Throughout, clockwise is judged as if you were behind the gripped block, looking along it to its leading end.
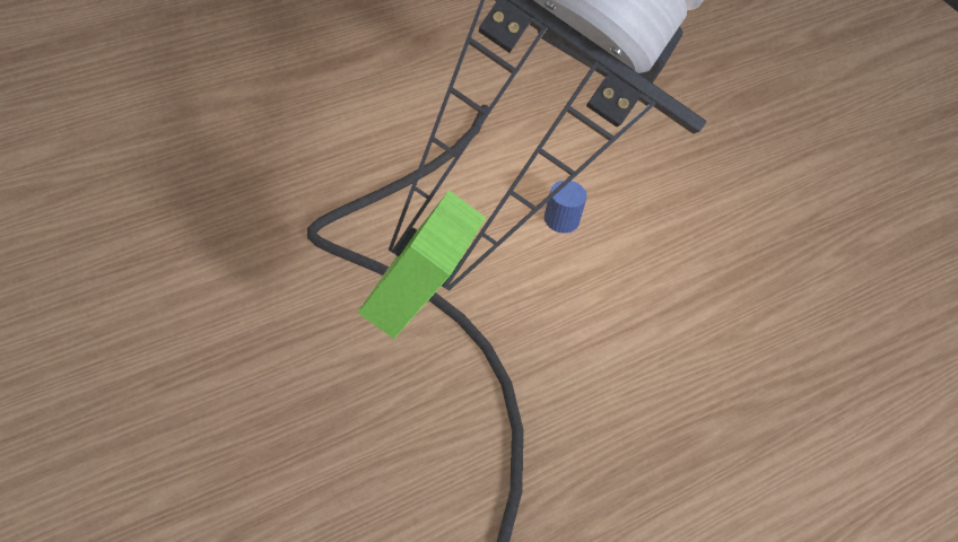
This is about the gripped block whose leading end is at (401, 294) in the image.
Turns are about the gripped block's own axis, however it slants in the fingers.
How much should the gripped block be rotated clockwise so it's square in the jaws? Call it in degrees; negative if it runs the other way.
3

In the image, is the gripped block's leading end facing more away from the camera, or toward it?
Toward

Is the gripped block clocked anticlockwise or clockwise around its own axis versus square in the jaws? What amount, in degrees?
3° anticlockwise
